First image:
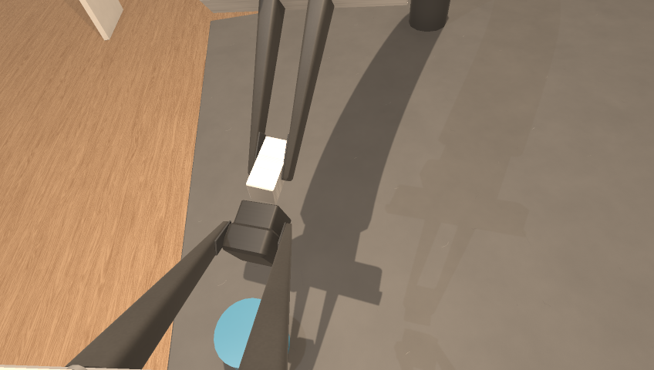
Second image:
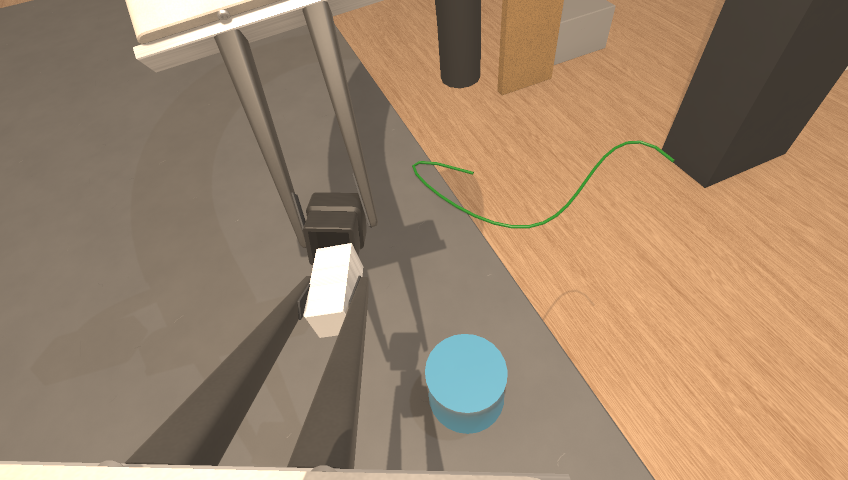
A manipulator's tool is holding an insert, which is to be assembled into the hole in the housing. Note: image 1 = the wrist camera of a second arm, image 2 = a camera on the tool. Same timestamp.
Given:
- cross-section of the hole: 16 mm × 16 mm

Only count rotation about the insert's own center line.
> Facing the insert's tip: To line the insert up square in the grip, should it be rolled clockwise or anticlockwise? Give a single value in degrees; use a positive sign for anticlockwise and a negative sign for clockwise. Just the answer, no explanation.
13
